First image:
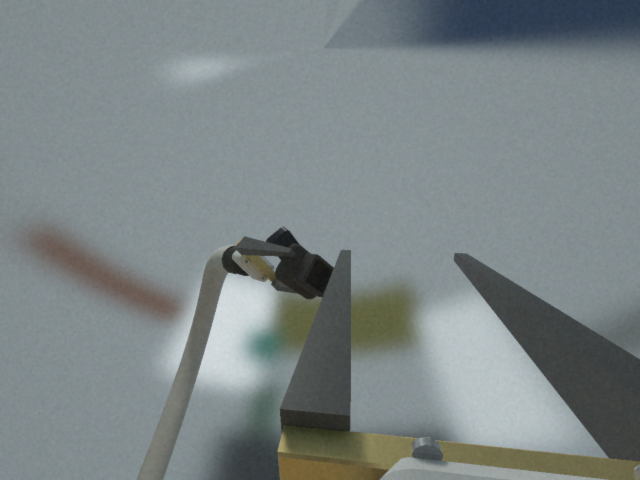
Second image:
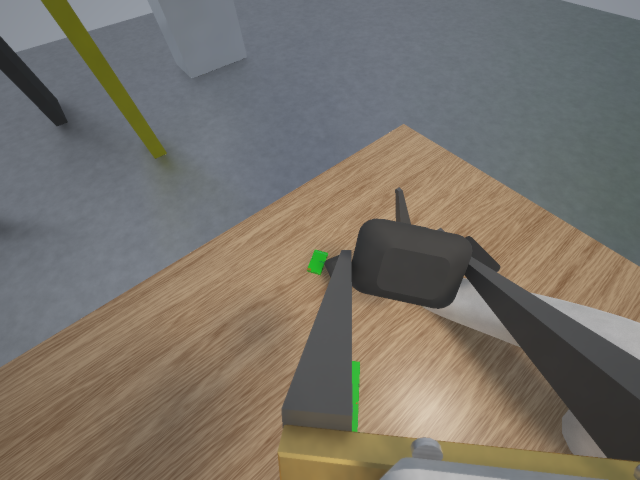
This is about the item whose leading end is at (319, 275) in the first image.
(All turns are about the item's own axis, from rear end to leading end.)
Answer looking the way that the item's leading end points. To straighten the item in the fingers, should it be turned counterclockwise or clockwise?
counterclockwise
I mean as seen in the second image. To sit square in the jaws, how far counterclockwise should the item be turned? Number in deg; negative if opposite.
+10.6
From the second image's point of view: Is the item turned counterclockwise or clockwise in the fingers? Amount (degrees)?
clockwise, 10.6 degrees
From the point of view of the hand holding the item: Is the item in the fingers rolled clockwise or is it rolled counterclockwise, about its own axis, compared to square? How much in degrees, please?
clockwise, 10.6 degrees
